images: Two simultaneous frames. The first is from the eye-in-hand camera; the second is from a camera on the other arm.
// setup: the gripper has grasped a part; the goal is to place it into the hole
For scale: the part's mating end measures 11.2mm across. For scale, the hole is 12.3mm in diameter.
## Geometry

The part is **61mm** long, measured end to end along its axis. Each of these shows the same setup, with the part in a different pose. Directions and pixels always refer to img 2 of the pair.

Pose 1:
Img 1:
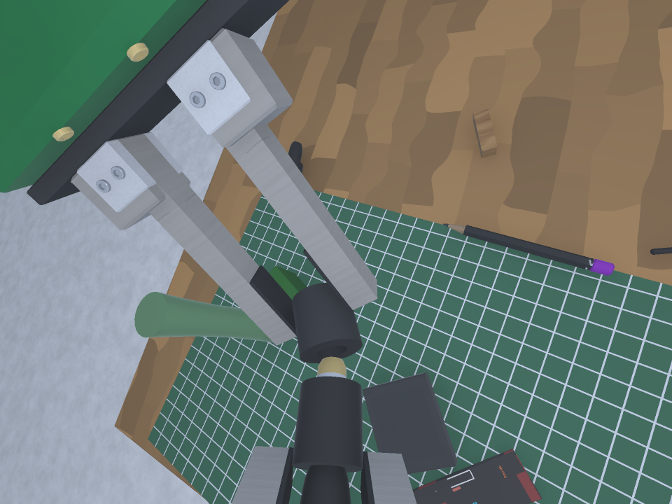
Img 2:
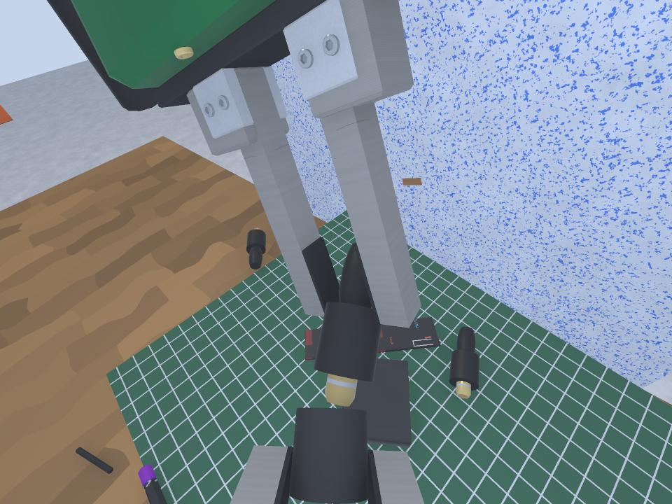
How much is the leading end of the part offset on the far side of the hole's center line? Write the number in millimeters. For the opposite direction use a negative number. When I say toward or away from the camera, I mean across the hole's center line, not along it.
3.3

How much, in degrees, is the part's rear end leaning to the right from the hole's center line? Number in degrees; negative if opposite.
9

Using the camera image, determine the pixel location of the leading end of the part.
(338, 403)

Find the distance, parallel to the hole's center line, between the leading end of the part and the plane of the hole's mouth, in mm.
2.4 mm

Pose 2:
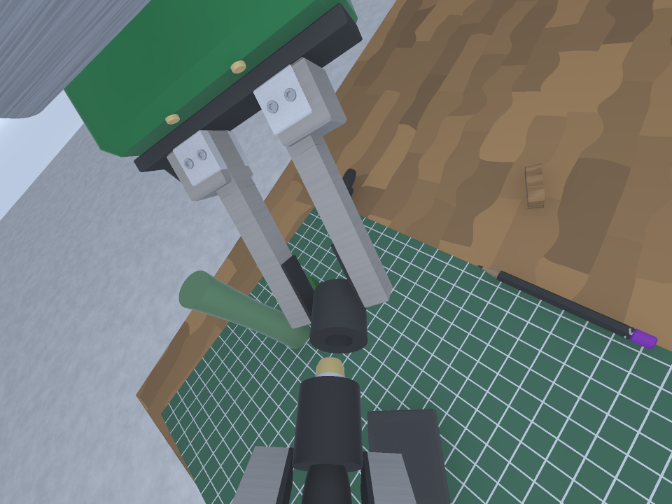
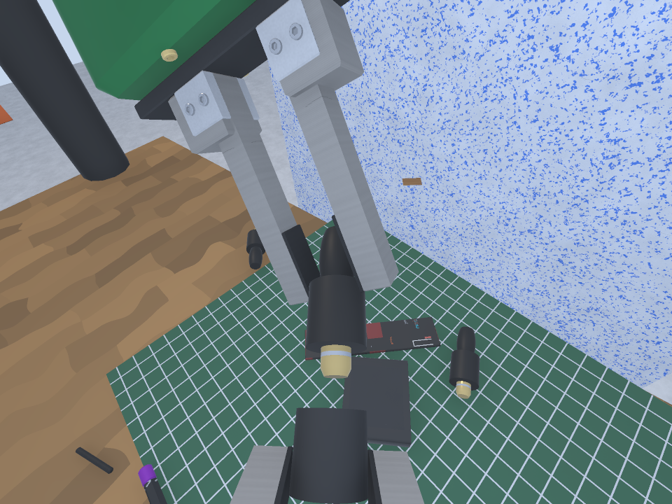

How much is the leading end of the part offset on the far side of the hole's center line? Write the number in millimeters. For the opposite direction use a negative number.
-4.3

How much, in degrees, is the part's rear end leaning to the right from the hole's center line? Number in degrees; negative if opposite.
-1

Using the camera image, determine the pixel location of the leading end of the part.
(335, 376)

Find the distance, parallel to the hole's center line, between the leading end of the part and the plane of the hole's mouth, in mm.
10.4 mm
